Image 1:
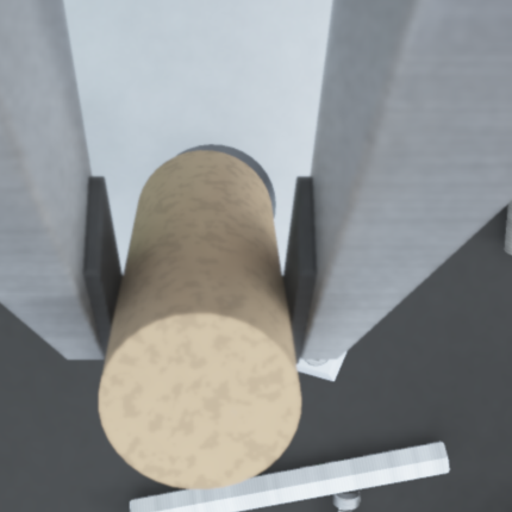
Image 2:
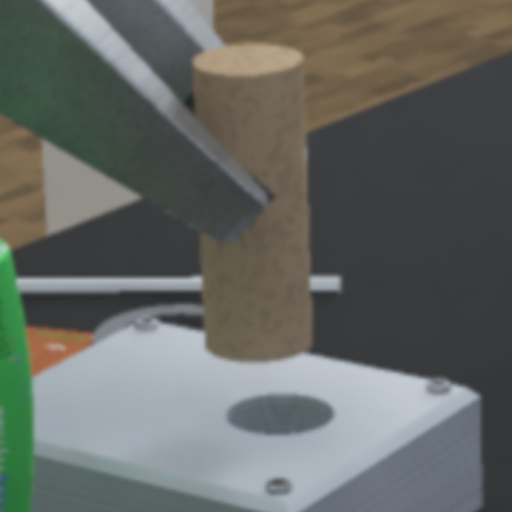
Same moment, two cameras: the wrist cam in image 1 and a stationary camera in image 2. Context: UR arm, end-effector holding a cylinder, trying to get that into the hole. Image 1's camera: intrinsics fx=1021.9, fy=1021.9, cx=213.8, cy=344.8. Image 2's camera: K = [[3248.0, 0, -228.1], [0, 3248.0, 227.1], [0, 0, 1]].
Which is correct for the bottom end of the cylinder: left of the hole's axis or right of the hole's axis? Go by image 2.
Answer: left
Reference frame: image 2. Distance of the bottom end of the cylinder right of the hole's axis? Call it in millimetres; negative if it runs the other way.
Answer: -3
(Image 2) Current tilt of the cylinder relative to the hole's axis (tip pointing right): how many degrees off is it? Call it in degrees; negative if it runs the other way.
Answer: 0
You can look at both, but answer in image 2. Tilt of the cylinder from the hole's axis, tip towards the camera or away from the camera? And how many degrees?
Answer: 0 degrees
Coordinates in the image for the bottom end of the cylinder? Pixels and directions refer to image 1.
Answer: x=204, y=216
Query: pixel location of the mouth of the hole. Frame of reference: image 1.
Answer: x=212, y=206
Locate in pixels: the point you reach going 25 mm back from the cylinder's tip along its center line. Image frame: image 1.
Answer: x=202, y=286
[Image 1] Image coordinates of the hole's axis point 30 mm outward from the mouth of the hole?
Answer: x=212, y=282
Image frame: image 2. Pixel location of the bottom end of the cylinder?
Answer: x=258, y=343
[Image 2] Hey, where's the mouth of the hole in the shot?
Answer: x=279, y=414
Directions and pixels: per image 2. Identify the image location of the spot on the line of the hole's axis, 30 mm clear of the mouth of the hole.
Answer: x=274, y=259
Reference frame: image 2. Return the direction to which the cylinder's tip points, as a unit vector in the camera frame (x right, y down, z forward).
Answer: [0.08, 0.94, 0.32]
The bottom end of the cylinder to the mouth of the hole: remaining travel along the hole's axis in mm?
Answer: 14 mm
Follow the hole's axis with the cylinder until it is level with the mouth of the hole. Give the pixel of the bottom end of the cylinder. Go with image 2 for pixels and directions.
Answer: x=260, y=414
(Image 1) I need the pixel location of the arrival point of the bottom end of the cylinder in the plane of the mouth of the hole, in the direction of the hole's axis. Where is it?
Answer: x=205, y=186
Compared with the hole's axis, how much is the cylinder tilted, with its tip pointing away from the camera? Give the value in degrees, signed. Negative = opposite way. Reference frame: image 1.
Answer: 0
